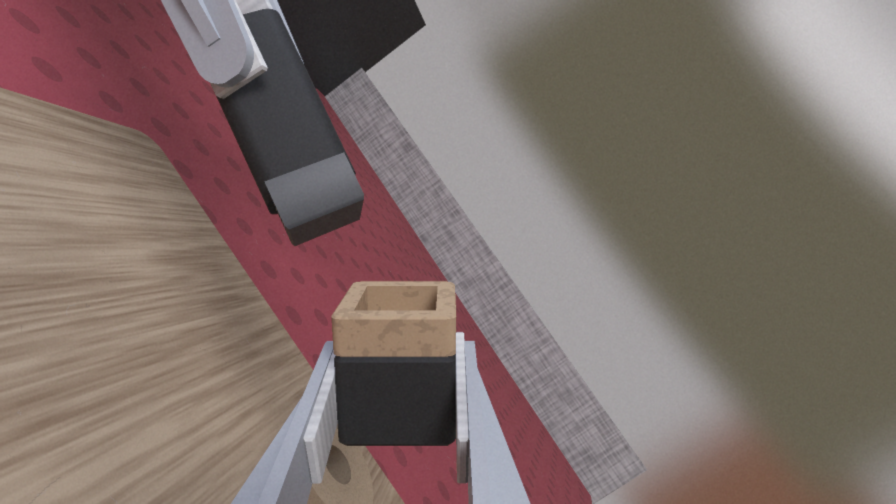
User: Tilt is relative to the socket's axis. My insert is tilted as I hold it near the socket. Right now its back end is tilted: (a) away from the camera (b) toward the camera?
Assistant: a
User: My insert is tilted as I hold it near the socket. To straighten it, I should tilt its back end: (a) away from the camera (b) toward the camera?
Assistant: b
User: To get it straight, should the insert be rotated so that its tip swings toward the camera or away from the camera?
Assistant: Away from the camera
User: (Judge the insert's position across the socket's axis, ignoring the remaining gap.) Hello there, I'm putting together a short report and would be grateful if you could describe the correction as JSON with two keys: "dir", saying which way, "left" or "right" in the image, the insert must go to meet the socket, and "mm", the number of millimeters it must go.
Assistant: {"dir": "right", "mm": 15.0}
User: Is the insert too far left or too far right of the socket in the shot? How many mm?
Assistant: Left, 15.0 mm
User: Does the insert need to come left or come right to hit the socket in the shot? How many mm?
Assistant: Right, 15.0 mm
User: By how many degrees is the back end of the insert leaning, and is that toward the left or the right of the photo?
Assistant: 23°, toward the left.
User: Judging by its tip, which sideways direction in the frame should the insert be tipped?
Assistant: Left
